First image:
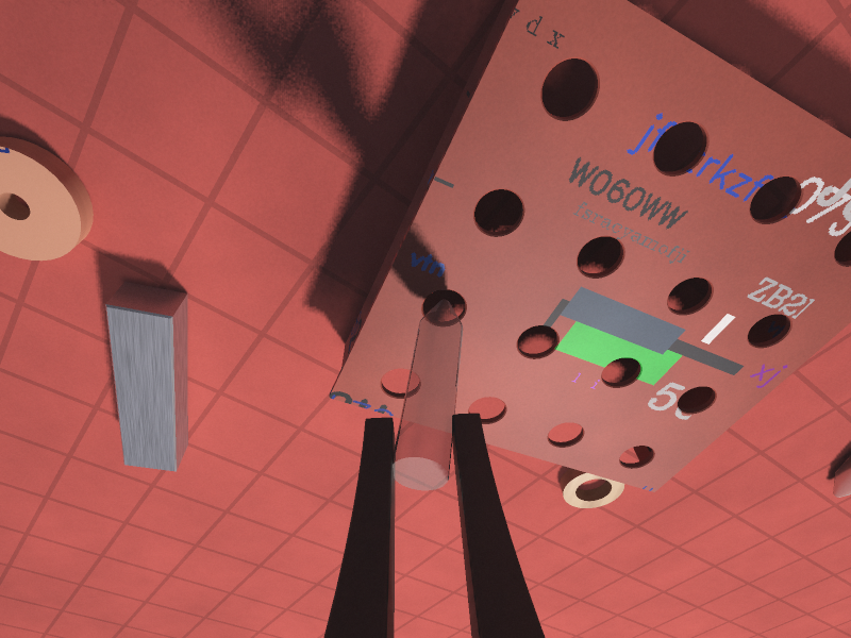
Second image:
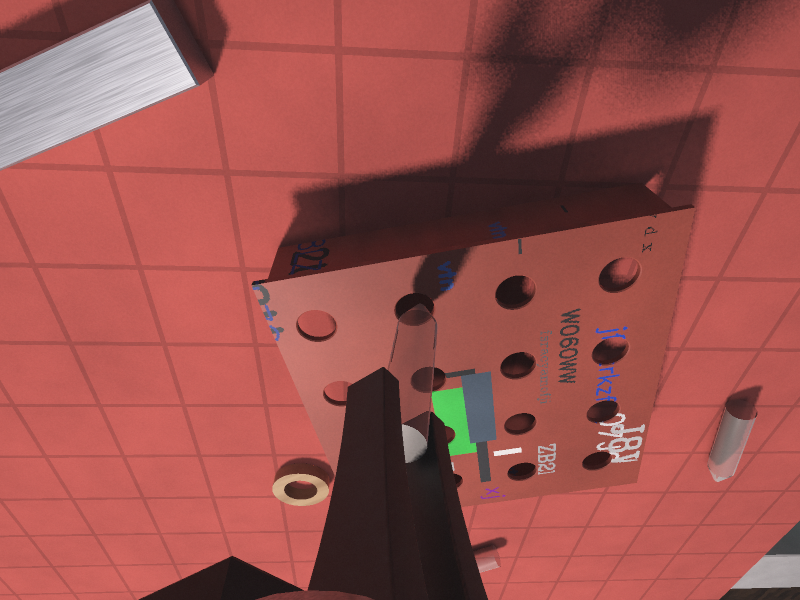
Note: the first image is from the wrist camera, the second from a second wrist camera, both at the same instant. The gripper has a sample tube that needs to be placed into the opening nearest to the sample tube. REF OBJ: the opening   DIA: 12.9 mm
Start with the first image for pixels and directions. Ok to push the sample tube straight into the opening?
No. Swing the sample tube's back end 9.7° to the right and 4.0° nearer to the camera, pivoting on its leading end. Move the sample tube 0.20 cm further from the camera. Then push it straight in.
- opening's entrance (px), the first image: (444, 308)
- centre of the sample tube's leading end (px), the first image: (444, 303)
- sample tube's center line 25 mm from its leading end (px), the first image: (435, 364)
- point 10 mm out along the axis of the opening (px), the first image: (446, 328)
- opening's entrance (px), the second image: (414, 309)
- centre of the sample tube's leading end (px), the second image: (420, 307)
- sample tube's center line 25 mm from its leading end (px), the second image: (413, 354)
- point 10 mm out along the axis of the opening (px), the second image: (417, 329)
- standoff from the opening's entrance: 0.04 cm
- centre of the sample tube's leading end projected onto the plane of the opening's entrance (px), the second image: (420, 306)
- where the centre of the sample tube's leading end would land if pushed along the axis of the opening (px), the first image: (444, 302)
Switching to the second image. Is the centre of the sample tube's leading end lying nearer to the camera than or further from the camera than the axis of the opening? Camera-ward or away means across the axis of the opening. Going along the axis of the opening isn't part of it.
nearer
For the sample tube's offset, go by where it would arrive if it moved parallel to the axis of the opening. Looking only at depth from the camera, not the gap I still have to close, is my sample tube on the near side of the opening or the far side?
It's on the near side.
